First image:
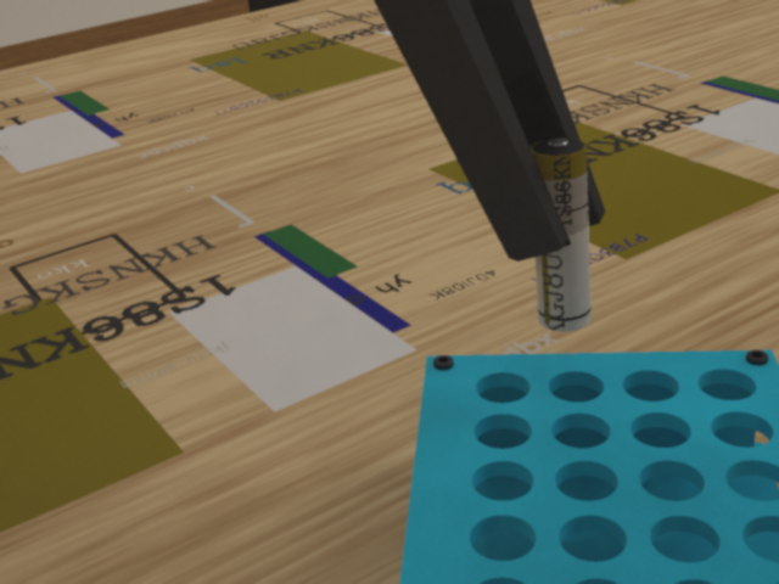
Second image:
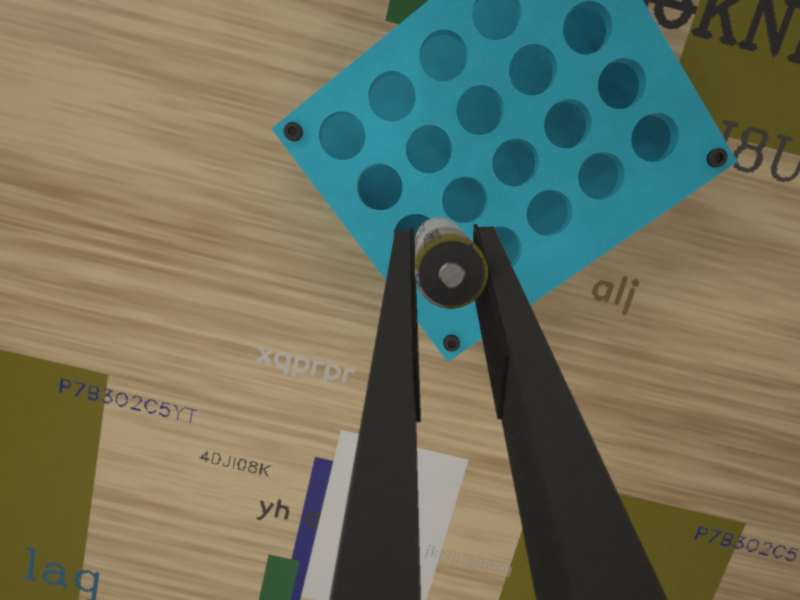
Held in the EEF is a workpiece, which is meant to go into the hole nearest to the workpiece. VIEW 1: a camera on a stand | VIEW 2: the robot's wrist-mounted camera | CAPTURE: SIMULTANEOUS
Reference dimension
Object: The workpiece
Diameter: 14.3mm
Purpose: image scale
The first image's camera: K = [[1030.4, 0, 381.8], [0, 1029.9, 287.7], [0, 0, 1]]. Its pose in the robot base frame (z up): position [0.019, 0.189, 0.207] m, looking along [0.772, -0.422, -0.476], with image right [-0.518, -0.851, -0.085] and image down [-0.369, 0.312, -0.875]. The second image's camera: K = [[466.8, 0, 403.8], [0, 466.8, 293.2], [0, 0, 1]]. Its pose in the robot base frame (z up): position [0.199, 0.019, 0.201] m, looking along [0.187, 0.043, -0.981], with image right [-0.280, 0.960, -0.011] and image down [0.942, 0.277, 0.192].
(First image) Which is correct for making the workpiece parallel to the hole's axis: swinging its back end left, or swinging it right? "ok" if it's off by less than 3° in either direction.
ok
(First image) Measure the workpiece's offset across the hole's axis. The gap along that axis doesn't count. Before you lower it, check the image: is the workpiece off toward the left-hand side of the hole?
Yes
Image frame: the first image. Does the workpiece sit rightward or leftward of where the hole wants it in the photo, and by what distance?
Leftward, 3.2 mm
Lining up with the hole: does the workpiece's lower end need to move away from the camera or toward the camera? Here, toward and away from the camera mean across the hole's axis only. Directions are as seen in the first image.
away
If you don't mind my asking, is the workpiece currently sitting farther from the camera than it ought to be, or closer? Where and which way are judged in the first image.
closer
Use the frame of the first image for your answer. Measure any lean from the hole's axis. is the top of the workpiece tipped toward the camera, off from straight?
no
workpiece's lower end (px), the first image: (564, 319)
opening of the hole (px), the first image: (576, 386)
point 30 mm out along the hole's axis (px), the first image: (576, 296)
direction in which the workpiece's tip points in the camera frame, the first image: [0.11, 0.89, 0.44]
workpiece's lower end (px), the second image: (438, 241)
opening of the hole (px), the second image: (415, 236)
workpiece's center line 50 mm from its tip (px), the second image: (451, 274)
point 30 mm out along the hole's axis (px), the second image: (417, 243)
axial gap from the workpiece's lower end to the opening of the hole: 25.8 mm
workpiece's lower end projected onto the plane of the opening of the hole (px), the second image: (434, 235)
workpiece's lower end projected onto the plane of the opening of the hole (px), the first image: (564, 397)
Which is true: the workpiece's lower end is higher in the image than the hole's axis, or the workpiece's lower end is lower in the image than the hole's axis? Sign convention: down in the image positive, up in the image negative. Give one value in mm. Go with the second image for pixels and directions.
-0.4
